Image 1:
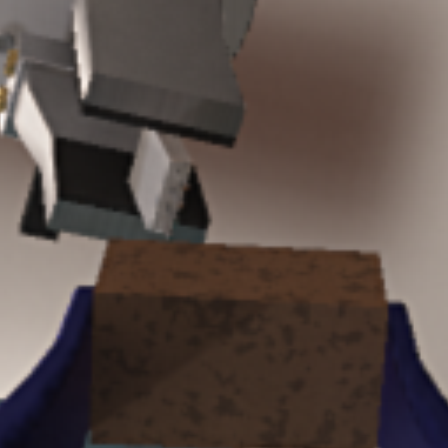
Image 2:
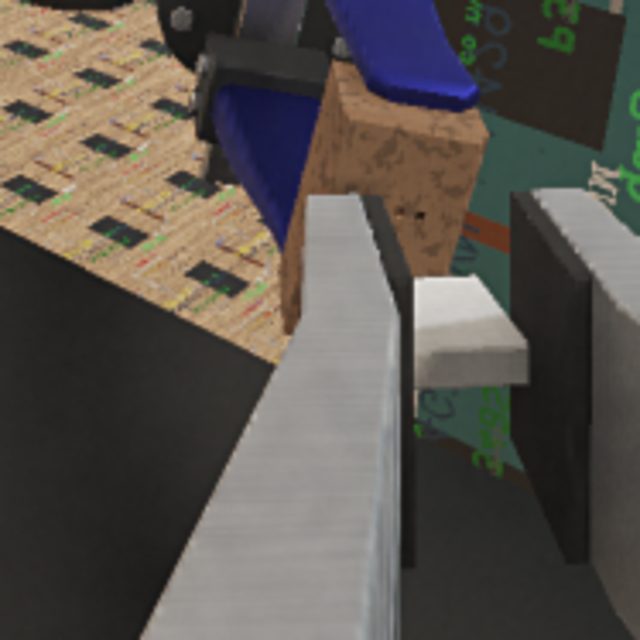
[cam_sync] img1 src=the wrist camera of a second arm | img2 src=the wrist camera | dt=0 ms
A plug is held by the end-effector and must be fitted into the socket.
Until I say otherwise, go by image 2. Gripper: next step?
Tilt the plug's rear end 5.9° to the left and 12.6° further from the camera, pivoting on its tip. Turn it 13.0° clockwise, as seen from its rear end. Shift the plug 5.5 mm further from the camera. Then slide it straight in.
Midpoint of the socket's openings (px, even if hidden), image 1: (205, 307)
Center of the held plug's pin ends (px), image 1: (177, 213)
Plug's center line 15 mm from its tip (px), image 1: (159, 173)
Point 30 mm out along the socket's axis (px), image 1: (215, 214)
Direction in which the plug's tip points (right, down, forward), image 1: [0.24, 0.27, -0.93]
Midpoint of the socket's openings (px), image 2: (390, 210)
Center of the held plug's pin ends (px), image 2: (409, 276)
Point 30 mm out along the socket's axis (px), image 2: (426, 353)
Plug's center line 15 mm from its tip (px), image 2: (439, 326)
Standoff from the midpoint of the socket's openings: 24.1 mm
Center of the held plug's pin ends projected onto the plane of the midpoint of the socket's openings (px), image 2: (382, 171)
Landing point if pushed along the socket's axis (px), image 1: (164, 288)
